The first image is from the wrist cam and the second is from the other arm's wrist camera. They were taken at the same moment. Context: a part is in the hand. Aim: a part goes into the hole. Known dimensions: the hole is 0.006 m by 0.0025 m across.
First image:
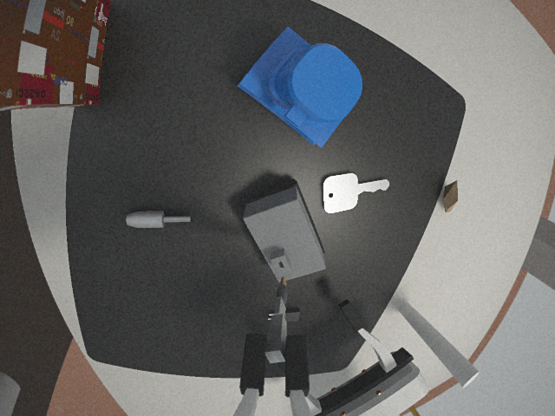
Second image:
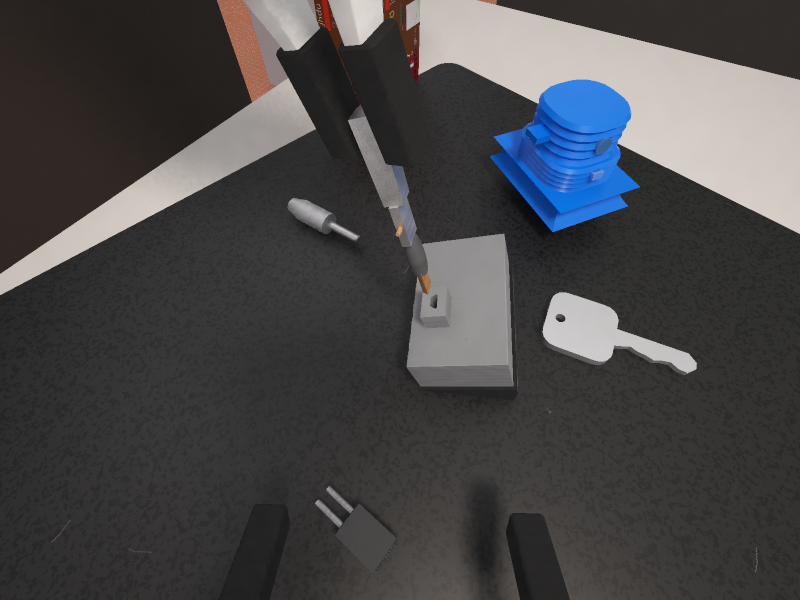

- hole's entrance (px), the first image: [281, 264]
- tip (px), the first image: [283, 279]
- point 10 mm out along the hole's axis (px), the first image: [280, 275]
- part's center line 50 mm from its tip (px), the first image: [276, 343]
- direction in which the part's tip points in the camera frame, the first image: [0.08, -0.32, 0.94]
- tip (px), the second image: [426, 288]
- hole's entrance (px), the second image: [433, 301]
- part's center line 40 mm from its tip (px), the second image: [390, 180]
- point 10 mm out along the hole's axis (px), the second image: [426, 285]
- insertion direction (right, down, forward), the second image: [0.31, 0.54, 0.78]
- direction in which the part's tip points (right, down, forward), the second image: [0.28, 0.67, 0.68]
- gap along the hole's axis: 11.4 mm
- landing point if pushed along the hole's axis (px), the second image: [435, 307]
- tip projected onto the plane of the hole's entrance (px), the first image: [283, 267]
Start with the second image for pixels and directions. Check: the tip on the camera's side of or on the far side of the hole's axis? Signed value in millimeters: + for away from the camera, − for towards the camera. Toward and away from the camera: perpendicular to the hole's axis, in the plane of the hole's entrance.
-2.5
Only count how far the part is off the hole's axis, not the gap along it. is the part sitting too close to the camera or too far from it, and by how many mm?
too close to the camera, 2.5 mm
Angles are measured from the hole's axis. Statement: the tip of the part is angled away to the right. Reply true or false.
false
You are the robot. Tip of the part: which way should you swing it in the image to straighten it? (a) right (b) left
a
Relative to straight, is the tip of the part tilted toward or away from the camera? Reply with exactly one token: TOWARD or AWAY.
TOWARD
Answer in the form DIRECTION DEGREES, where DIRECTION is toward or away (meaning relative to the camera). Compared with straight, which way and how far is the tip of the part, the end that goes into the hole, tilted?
toward 9
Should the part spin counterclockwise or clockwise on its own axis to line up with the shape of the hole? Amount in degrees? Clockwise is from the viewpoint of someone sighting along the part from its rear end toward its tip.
counterclockwise, 4 deg
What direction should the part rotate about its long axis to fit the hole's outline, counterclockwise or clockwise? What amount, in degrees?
counterclockwise, 4 deg
